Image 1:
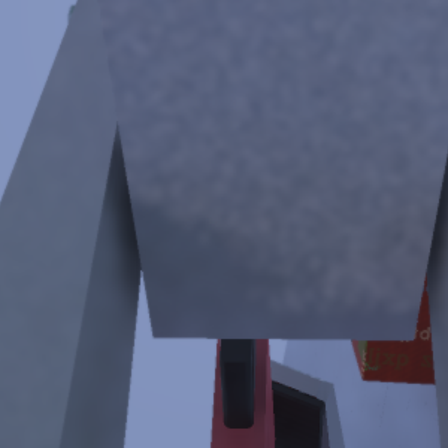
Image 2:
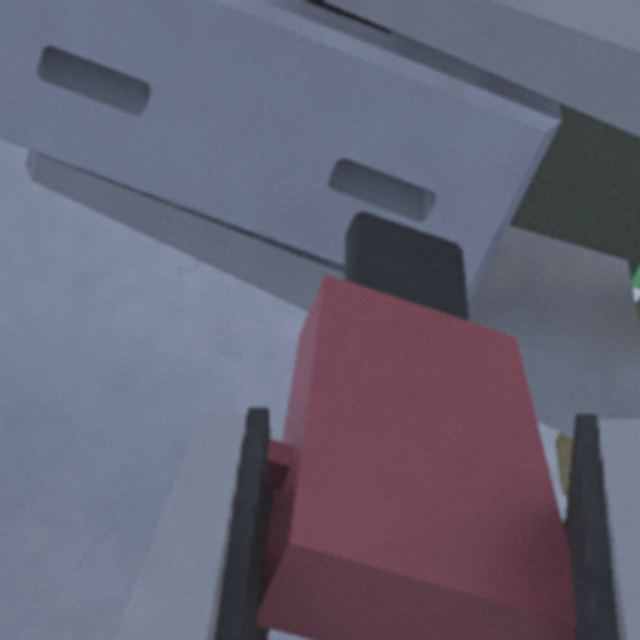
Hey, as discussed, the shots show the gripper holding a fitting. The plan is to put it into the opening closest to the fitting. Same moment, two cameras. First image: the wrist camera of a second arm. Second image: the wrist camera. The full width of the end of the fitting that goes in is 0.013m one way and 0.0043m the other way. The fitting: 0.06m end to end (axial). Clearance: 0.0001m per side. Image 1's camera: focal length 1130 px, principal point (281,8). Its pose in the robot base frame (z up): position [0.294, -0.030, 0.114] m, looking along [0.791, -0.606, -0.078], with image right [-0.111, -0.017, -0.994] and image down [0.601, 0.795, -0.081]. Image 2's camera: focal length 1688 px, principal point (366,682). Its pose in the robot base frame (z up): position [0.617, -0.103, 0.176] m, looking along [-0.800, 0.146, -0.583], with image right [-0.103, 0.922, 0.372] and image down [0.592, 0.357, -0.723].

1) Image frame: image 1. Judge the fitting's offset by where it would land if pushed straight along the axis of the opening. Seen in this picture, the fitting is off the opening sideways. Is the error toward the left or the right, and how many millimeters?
Toward the left, 8.0 mm
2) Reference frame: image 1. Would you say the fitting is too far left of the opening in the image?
Yes
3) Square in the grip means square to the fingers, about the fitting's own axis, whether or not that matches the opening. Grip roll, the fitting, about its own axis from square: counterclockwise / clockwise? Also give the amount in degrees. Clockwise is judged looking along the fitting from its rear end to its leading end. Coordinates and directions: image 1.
21° clockwise
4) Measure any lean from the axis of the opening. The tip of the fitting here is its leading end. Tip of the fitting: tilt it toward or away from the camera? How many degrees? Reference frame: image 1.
Toward, 3°
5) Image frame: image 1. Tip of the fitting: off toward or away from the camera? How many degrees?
Away, 3°
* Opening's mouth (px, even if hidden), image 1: (299,216)
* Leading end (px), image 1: (237,320)
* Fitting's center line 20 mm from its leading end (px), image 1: (240,393)
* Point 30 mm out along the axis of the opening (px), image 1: (296,338)
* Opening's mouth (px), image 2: (382,190)
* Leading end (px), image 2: (403,242)
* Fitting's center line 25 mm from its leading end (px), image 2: (409,378)
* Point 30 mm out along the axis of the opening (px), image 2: (374,326)
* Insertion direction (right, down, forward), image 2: [0.04, -0.70, 0.71]
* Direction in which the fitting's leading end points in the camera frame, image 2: [-0.01, -0.72, 0.70]
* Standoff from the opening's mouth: 25.0 mm
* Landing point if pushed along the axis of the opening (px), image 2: (408,134)
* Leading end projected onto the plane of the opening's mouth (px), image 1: (232,217)
